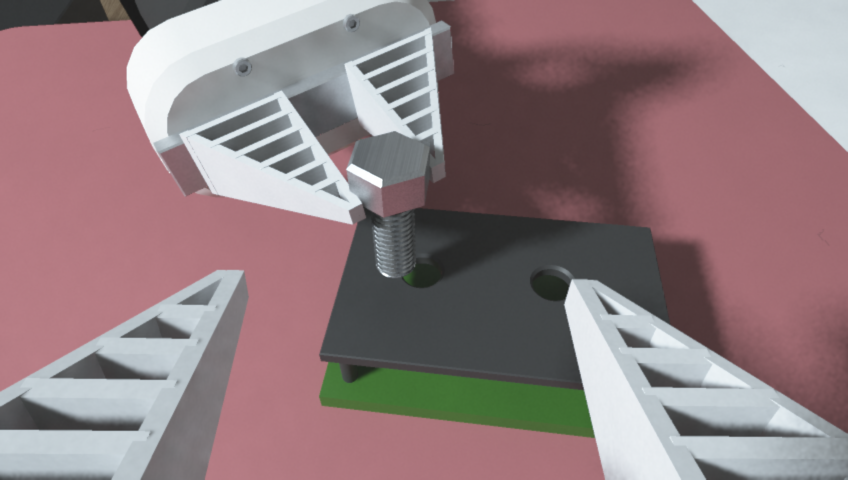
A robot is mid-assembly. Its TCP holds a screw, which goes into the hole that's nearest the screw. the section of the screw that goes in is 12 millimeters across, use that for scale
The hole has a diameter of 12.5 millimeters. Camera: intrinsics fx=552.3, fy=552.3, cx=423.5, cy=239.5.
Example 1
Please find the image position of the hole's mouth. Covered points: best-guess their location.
(422, 270)
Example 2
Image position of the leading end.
(396, 263)
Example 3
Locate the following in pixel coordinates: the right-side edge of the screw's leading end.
(415, 262)
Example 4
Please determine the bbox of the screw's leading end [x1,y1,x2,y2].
[376, 249, 415, 278]
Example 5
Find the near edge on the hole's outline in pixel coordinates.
(423, 285)
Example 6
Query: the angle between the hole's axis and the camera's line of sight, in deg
39.4°
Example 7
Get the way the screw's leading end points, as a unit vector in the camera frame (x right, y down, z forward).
[0.01, 0.68, 0.74]
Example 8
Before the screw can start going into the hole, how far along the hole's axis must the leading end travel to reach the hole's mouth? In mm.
9.7 mm
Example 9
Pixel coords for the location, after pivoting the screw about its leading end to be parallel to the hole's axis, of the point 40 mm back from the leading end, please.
(388, 157)
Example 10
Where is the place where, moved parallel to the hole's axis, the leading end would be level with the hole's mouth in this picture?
(397, 283)
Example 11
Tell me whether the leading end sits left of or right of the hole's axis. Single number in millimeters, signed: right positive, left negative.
-7.9
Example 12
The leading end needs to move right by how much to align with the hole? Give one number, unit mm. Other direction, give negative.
7.9
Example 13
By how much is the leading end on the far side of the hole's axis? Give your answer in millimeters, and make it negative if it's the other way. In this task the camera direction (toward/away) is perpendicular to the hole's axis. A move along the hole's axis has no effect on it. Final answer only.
-5.0
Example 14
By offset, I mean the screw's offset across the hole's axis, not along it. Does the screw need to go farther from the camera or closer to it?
Farther from the camera, by 5.0 mm.
